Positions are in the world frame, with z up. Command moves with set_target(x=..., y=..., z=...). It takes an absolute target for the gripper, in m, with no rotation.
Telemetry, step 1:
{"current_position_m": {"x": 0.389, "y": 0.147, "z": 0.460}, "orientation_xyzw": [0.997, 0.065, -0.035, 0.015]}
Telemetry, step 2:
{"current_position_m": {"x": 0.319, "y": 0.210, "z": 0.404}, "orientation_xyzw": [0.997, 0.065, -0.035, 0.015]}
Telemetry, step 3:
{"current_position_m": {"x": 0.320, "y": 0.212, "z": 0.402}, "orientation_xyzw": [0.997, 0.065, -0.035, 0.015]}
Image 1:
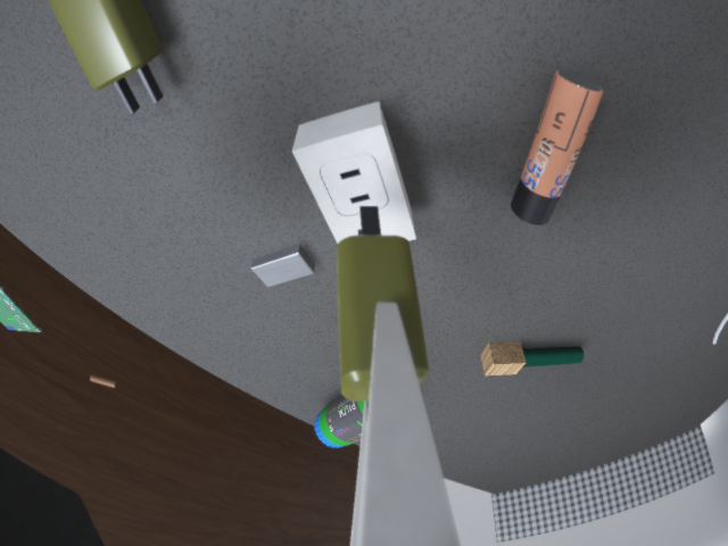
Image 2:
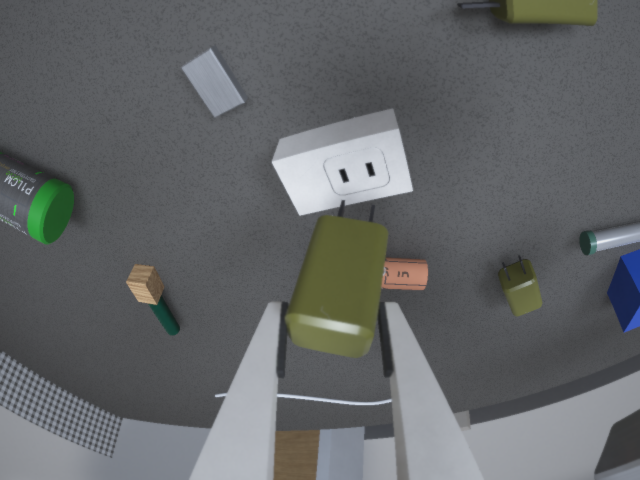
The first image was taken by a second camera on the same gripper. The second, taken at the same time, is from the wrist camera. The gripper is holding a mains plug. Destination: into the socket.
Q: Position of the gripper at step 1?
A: {"x": 0.389, "y": 0.147, "z": 0.460}
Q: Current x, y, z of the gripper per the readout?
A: {"x": 0.320, "y": 0.212, "z": 0.402}
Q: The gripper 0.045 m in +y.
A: set_target(x=0.320, y=0.257, z=0.402)
